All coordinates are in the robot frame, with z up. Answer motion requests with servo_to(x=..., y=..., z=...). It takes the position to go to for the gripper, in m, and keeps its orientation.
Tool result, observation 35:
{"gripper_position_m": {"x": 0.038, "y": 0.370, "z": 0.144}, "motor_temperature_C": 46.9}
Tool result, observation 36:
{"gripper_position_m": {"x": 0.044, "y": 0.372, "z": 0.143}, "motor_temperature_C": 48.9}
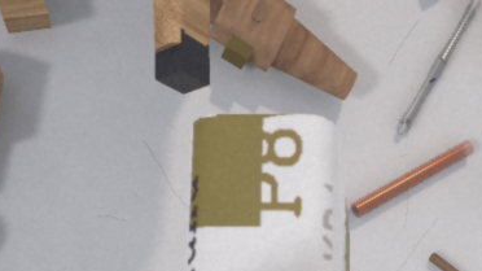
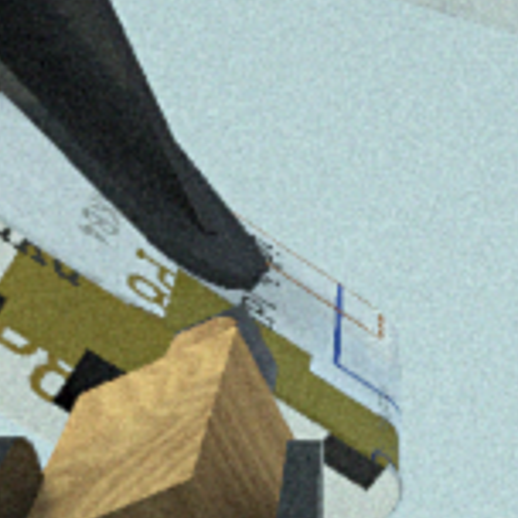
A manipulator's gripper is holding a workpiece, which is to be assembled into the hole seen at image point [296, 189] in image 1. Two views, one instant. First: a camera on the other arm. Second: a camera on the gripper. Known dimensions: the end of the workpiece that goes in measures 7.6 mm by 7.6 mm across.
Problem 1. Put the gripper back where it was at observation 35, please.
servo_to(x=0.038, y=0.370, z=0.144)
